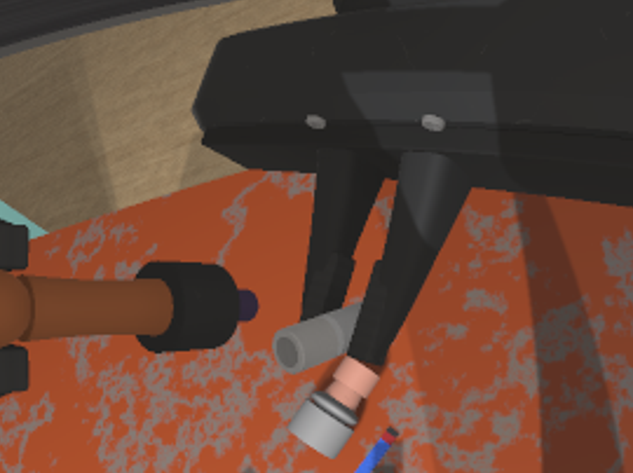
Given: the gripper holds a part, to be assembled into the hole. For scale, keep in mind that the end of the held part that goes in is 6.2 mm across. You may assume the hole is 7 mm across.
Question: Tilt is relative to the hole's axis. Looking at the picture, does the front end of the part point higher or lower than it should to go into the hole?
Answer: lower
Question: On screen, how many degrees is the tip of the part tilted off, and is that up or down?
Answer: 10°, down
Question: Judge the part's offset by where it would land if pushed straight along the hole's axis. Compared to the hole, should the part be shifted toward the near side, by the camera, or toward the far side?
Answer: Toward the far side, 9 mm.
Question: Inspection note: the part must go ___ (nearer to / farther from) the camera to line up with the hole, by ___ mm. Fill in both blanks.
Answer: Farther from, 9 mm
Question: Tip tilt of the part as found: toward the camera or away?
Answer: As found, the tip is tilted 12° away from the camera.
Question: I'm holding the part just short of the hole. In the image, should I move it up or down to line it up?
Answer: down
